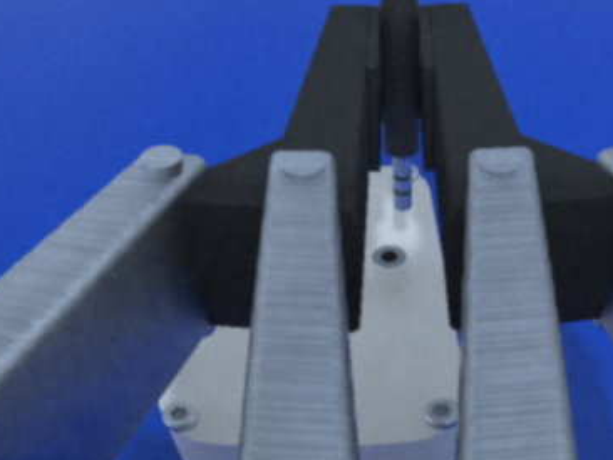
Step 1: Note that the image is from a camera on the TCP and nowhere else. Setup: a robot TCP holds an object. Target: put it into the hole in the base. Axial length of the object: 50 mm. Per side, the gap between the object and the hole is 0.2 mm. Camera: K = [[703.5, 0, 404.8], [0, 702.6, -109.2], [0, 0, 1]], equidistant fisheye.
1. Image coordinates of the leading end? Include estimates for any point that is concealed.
(402,207)
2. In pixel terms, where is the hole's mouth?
(389,256)
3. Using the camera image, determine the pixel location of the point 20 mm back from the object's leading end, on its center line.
(401,121)
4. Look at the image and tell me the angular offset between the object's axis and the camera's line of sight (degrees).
53
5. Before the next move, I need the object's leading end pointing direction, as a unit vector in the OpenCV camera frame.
[0.01, 0.98, 0.20]
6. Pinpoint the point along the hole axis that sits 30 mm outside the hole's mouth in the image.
(383,147)
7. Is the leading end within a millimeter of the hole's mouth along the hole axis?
no
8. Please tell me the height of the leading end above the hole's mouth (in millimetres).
21
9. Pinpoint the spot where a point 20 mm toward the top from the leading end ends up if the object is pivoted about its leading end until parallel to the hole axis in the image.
(399,122)
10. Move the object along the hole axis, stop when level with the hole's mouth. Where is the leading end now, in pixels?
(405,283)
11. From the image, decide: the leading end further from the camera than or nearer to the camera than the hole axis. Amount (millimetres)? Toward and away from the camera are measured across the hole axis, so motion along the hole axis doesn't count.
9 mm nearer
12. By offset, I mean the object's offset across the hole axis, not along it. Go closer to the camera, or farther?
Farther.
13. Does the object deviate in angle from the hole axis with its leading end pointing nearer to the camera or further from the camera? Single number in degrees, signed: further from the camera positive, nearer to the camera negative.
-1
